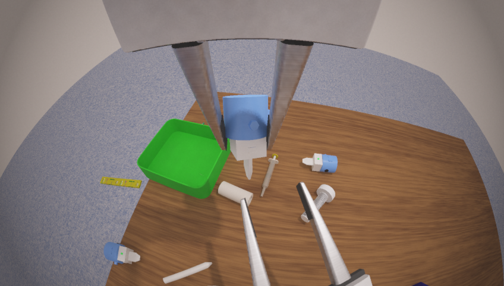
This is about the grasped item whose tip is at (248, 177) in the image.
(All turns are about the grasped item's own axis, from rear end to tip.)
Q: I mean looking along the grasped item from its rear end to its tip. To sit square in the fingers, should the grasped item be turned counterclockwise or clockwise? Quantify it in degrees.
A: 17° clockwise

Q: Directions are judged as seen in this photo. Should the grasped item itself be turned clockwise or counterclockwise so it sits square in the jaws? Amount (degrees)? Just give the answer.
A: 17° clockwise

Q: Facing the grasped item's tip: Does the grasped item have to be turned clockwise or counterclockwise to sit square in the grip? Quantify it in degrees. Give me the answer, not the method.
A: 17° counterclockwise
